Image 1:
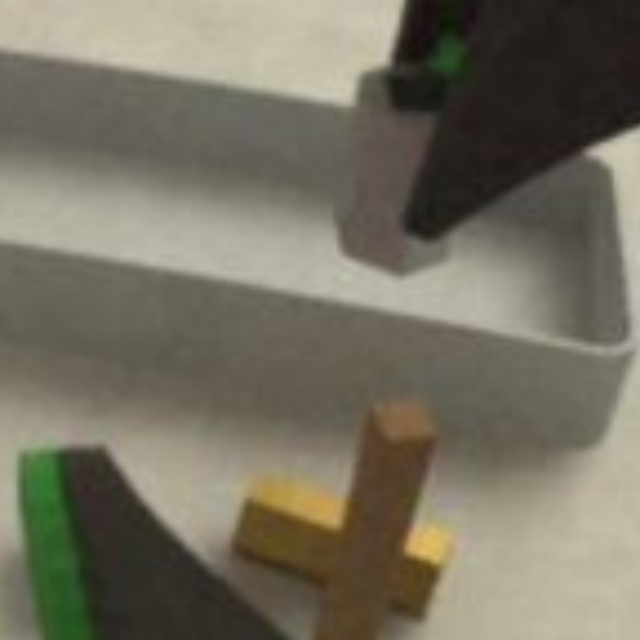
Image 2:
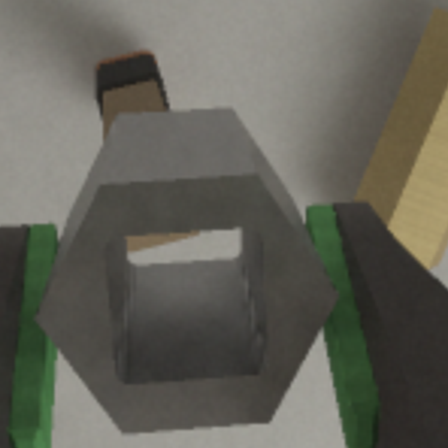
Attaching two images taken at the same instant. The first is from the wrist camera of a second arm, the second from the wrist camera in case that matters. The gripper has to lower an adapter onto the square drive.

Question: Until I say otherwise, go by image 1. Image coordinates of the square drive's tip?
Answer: (404, 419)

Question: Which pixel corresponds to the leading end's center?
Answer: (389, 240)

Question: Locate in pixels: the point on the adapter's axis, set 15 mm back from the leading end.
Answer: (407, 160)

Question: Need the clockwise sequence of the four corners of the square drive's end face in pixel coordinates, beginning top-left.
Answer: (369, 402), (420, 399), (439, 435), (387, 439)

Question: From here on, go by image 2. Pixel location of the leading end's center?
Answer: (181, 206)

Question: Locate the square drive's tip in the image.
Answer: (153, 207)

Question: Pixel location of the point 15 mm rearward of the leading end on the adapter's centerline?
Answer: (184, 255)

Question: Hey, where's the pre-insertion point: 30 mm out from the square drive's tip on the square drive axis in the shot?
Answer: (167, 287)

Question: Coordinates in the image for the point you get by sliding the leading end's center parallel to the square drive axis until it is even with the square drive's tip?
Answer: (160, 132)

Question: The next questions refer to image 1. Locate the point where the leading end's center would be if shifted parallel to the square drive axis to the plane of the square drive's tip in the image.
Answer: (352, 411)

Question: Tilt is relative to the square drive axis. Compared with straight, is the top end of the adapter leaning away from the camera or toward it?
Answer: Toward

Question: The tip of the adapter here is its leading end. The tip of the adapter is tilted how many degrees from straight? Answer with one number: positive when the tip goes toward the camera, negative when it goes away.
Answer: -3°

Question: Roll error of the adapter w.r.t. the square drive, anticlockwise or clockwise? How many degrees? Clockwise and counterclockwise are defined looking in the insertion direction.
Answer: 10° clockwise

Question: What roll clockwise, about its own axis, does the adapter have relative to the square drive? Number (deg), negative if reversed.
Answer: 10
